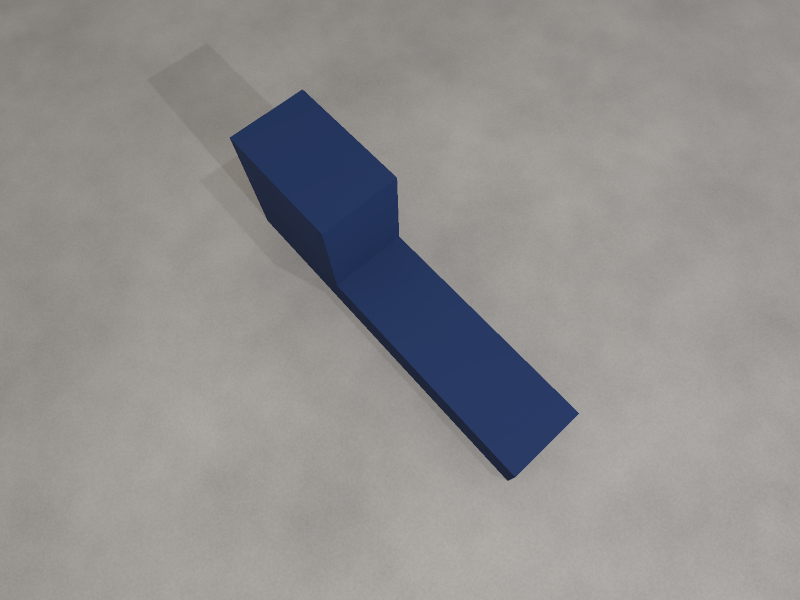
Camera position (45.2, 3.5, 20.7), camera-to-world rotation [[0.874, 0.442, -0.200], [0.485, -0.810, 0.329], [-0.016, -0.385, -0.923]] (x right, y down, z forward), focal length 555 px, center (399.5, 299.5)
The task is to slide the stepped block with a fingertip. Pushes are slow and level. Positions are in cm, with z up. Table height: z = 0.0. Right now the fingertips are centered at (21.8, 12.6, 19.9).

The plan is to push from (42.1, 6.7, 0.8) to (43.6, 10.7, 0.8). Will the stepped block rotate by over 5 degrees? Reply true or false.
true
